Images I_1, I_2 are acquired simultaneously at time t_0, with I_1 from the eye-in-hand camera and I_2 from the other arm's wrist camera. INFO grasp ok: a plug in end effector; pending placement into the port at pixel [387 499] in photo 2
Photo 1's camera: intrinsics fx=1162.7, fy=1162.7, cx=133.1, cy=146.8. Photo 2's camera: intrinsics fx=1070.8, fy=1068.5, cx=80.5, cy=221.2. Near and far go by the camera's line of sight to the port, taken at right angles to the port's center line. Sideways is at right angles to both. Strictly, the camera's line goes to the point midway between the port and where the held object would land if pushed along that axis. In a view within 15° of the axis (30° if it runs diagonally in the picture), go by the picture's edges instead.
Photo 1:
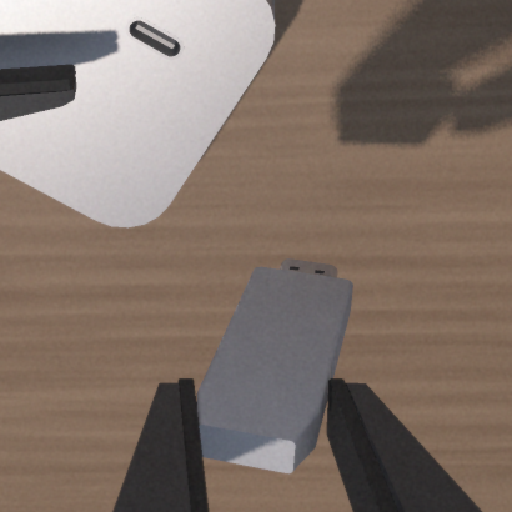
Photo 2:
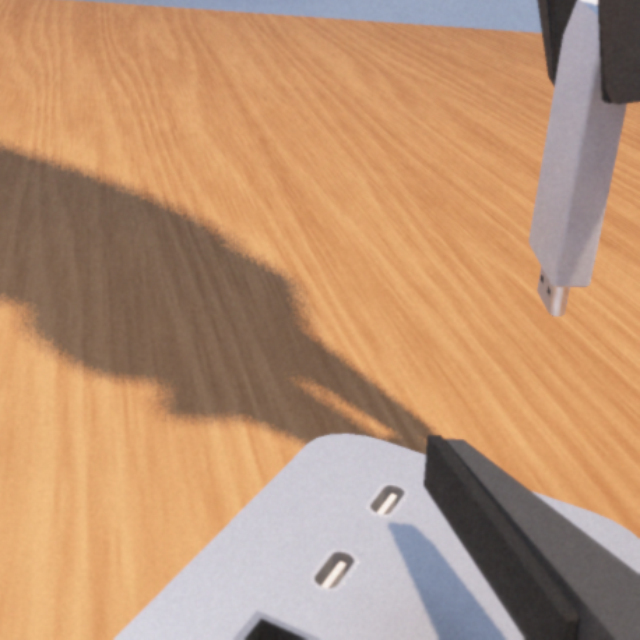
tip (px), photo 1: [309, 268]
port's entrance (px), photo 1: [154, 38]
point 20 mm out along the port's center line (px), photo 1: [143, 87]
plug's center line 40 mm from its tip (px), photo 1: [258, 411]
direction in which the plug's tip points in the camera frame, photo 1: [0.28, -0.32, 0.90]
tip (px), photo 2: [550, 302]
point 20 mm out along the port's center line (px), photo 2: [410, 373]
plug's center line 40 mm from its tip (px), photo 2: [595, 61]
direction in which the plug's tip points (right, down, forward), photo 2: [0.05, 0.88, 0.48]
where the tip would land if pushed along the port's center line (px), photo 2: [521, 433]
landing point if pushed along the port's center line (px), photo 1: [304, 194]
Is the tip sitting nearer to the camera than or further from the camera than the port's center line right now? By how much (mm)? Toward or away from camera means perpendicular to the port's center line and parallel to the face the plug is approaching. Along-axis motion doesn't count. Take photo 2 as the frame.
further, 32.1 mm
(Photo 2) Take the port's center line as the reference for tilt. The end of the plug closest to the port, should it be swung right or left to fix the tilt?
It should be swung left.
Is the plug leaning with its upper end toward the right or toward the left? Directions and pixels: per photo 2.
Its upper end is leaning toward the left.
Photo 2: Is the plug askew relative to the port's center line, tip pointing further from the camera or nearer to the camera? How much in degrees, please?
further, 12 deg
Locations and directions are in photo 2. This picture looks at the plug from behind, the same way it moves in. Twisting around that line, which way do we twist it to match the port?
Clockwise.
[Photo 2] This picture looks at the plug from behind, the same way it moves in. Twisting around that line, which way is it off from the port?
Counterclockwise.
